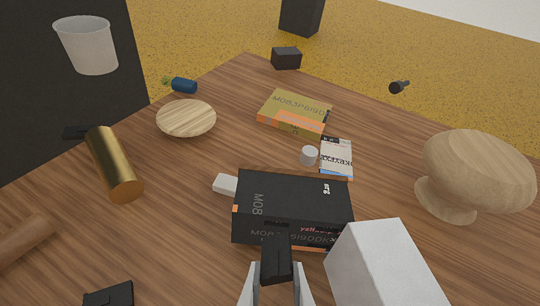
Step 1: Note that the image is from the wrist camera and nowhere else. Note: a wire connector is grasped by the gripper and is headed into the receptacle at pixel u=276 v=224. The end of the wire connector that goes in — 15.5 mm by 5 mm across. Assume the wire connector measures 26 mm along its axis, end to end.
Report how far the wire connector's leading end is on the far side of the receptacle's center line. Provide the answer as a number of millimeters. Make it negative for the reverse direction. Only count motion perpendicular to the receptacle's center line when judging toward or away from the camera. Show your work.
Tip at (276, 236), receptacle at (276, 224)
Gap along the axis ≈ 15.3 mm
Pushed straight in, it lands at (277, 213)
Its miss has a component of 10.7 px nearer to the camera
Scale that way ≈ 0.86 px/mm
Offset = 10.7 / 0.86 = 12.4 mm
So: -12.4
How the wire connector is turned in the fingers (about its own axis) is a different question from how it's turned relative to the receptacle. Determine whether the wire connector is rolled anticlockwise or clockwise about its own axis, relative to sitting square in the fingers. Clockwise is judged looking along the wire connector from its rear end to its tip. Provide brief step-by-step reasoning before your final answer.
Across its tip, its midline runs from (264, 239) to (289, 233)
Square in the fingers, that would run from (263, 236) to (290, 237)
So it's rolled about 20° anticlockwise
So: anticlockwise
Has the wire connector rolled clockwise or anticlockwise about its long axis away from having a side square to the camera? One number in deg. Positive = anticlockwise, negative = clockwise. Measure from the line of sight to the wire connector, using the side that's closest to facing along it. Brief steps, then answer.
Across its tip, its midline runs from (264, 239) to (289, 233)
Square to the camera, that would run from (263, 236) to (290, 237)
So it's rolled about 20° anticlockwise
So: 20
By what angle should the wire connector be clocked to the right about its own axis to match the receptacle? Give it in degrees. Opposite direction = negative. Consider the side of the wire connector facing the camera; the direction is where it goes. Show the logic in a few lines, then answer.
Across its tip, its midline runs from (264, 239) to (289, 233)
Matched to the receptacle, that would run from (263, 235) to (290, 238)
So it's rolled about 28° to the left
So: 28
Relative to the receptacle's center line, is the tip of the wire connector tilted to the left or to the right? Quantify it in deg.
left, 1°
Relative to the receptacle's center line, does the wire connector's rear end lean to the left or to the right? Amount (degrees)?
right, 1°
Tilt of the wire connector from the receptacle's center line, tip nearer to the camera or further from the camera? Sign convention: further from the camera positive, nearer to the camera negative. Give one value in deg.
13
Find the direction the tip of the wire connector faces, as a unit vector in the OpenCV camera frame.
[0.03, -0.51, 0.86]
